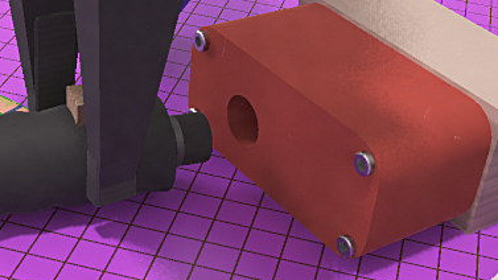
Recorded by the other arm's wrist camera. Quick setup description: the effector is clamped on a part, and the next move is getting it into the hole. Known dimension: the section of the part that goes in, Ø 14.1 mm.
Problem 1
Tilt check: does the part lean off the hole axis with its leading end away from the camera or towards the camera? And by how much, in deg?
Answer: Towards, 9°
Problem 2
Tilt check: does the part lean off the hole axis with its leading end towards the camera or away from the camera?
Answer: Towards
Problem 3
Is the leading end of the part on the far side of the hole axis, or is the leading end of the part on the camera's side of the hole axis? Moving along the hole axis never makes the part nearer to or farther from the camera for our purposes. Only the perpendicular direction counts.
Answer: Far side
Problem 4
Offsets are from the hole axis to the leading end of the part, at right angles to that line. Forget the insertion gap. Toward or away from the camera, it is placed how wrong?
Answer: Too far away from the camera
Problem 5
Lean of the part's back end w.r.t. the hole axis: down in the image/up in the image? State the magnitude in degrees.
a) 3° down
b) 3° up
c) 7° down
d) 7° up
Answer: d
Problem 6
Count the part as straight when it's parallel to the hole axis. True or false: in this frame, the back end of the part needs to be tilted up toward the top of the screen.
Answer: False
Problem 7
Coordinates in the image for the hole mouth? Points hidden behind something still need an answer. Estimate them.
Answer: (242, 121)
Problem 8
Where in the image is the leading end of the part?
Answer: (203, 136)
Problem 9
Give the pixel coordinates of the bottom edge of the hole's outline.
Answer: (249, 146)
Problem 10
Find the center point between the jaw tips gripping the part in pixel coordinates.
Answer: (80, 162)
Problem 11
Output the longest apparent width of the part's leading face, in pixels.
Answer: 48 px
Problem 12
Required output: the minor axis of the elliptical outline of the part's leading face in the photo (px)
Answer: 17 px
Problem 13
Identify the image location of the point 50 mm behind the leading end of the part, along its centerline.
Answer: (23, 162)
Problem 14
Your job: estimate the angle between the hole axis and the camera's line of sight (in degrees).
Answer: 57°
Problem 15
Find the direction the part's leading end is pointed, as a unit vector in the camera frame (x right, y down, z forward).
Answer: [0.91, -0.17, 0.39]
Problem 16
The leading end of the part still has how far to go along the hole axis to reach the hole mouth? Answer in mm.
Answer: 11.2 mm
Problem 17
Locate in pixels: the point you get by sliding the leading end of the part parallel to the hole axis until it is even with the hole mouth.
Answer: (236, 127)
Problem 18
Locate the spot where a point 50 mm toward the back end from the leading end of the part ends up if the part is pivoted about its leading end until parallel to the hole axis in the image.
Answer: (37, 184)
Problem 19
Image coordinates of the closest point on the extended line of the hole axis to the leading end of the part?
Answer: (209, 130)
